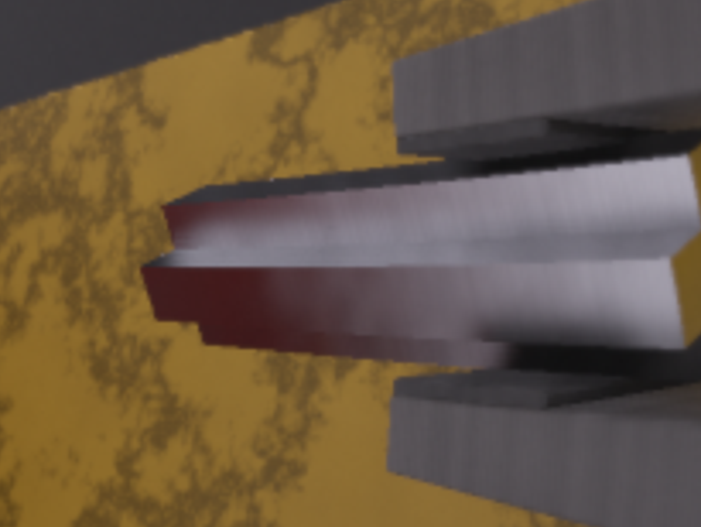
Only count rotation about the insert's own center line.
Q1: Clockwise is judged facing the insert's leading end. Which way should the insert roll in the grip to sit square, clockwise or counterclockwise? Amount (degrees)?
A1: counterclockwise, 22 deg

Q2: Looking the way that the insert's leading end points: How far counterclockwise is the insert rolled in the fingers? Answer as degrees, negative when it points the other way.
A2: 22

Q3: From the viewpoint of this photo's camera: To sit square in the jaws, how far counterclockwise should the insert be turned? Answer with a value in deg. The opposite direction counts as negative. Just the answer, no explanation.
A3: -22

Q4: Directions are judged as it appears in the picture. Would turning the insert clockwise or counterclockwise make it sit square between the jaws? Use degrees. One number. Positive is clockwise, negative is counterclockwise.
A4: 22

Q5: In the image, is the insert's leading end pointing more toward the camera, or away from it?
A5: away
